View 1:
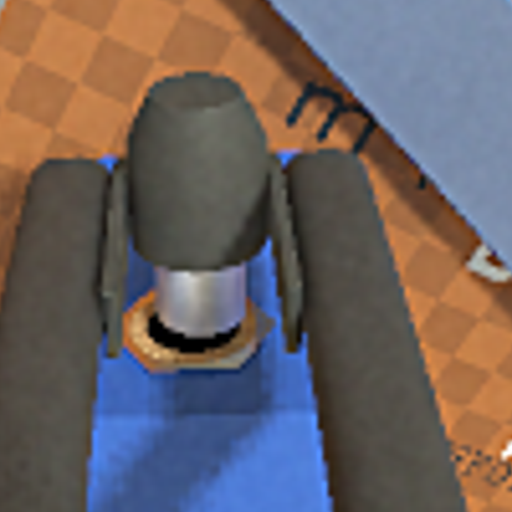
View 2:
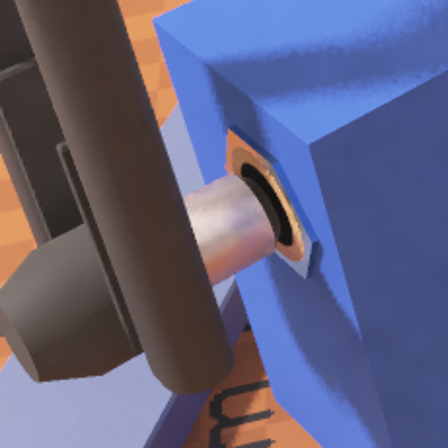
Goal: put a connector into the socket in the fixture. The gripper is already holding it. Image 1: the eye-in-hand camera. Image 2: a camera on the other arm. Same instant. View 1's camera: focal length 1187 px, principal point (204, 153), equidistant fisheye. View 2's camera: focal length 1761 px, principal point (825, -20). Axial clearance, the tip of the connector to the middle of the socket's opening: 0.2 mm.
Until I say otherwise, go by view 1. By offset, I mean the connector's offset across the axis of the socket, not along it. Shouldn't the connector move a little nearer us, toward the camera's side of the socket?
Yes

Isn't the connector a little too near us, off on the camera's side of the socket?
No

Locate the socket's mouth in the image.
(193, 326)

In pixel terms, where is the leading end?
(202, 321)

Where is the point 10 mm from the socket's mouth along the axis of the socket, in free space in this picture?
(190, 266)

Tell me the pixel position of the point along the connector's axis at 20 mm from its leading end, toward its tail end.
(198, 197)

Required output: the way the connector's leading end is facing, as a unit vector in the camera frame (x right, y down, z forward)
[0.03, 0.90, 0.44]

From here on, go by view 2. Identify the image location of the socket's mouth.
(267, 204)

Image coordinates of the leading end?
(263, 206)

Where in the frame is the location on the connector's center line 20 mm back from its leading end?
(129, 279)

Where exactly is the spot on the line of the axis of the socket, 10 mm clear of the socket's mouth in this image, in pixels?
(201, 240)

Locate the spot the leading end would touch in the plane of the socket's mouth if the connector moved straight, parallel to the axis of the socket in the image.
(264, 206)

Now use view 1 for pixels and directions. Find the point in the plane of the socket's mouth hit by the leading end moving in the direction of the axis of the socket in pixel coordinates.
(202, 322)

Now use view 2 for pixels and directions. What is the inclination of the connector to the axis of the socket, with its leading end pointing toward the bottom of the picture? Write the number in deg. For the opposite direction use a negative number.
0.3

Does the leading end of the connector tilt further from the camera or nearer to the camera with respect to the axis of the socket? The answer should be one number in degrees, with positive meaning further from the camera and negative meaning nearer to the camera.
0.0
